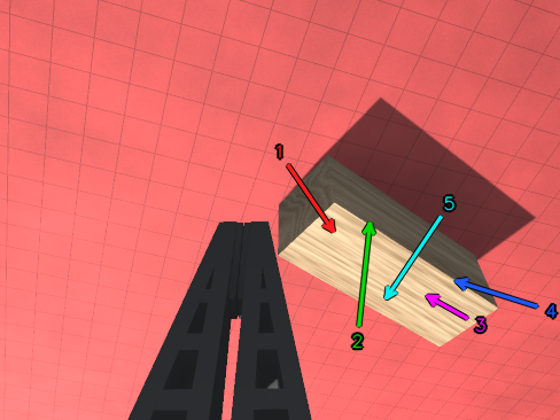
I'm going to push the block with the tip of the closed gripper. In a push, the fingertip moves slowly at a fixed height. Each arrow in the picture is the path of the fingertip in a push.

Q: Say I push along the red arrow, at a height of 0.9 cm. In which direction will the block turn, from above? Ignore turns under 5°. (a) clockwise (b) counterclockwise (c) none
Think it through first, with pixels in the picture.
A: The push goes from (288, 165) to (332, 230).
In the picture, it goes mostly down.
The center of mass is at (386, 255). Projected to the push's height, it's at (383, 243).
The push's line passes left of the center of mass.
Pushing down, left of the center of mass, turns it counterclockwise.
Answer: b
